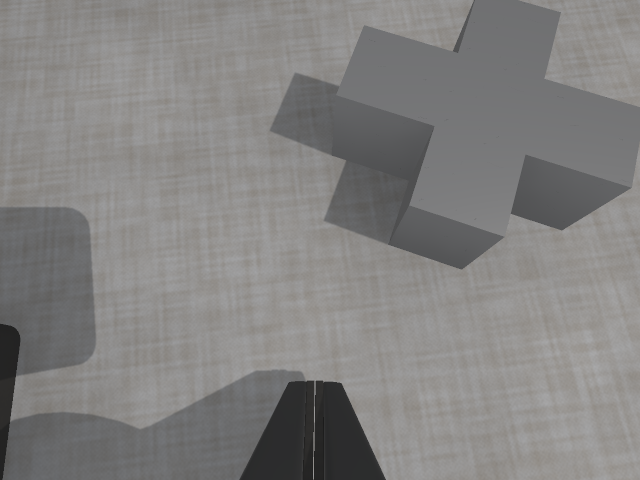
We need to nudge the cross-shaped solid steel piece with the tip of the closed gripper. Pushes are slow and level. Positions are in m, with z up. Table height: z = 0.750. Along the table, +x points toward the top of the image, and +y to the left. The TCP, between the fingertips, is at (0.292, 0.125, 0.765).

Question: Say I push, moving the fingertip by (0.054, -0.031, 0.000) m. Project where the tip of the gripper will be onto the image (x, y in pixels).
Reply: (423, 196)

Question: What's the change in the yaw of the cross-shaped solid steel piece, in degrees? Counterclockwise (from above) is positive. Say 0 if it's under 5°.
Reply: 0
